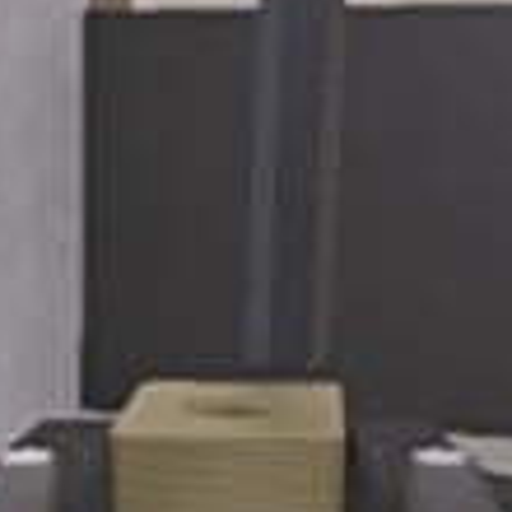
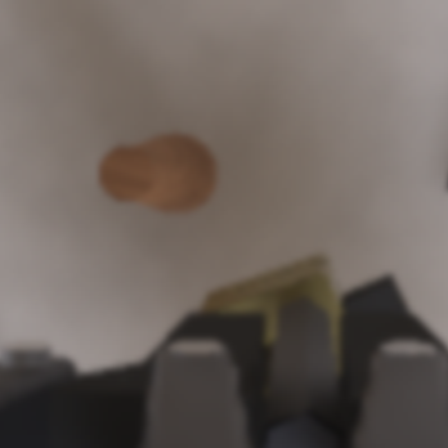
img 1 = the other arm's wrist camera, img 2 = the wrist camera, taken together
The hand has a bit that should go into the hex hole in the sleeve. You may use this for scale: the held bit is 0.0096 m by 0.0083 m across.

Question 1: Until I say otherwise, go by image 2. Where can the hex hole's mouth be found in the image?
(284,367)
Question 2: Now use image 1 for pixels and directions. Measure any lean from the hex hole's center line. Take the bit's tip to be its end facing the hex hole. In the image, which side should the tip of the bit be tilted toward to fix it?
Right
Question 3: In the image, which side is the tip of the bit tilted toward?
Left
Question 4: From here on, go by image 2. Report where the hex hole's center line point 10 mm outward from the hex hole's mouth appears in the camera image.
(281,382)
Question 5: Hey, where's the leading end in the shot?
(302,323)
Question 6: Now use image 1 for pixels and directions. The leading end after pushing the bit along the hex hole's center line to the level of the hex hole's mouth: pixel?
(287,394)
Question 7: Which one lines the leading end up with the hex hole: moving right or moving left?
left
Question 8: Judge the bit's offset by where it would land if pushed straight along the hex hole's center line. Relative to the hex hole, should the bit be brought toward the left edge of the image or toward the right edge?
It should be brought toward the left edge.
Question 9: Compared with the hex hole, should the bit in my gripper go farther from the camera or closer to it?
It should go closer to the camera.
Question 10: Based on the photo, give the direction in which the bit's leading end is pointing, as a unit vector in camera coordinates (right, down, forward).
[-0.03, 0.97, 0.24]
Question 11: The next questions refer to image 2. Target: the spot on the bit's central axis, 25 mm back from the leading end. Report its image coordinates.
(302,353)
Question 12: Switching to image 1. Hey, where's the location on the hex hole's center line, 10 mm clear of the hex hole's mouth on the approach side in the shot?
(233,316)
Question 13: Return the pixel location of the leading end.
(287,364)
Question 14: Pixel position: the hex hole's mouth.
(233,406)
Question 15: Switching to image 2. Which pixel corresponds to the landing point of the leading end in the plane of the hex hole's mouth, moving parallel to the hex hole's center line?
(303,319)
